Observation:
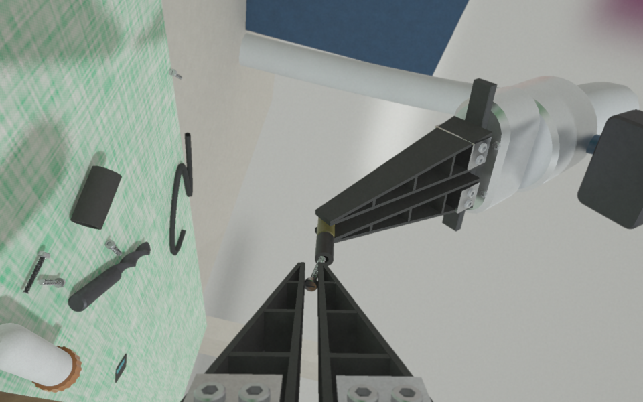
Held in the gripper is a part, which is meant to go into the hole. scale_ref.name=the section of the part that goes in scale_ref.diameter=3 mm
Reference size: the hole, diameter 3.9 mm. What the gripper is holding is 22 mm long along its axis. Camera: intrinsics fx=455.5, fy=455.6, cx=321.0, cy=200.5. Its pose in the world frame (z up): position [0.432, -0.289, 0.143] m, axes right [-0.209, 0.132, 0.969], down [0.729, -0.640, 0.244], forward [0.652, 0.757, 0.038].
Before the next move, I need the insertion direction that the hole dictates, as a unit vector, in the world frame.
[0.12, 0.99, -0.06]
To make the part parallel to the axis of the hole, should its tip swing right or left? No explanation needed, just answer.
left
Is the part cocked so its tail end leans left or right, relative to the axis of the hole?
left
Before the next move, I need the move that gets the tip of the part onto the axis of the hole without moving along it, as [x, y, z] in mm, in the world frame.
[4.0, -0.4, 1.6]
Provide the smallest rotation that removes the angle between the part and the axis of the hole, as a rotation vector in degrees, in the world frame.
[-12, 2, 8]
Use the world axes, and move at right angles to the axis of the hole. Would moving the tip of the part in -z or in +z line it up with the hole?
+z
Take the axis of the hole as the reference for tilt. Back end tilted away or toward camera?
toward
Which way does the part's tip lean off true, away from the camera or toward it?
Away
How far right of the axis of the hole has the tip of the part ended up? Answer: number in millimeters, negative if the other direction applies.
-0.9
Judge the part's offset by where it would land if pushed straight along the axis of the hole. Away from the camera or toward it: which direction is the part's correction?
Away from the camera.
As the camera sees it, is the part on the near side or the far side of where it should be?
the near side
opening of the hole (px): (324, 259)
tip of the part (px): (322, 258)
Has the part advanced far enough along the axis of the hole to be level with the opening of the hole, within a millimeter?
no
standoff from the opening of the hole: 4.4 mm
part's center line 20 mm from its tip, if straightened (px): (320, 291)
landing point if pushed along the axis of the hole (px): (322, 252)
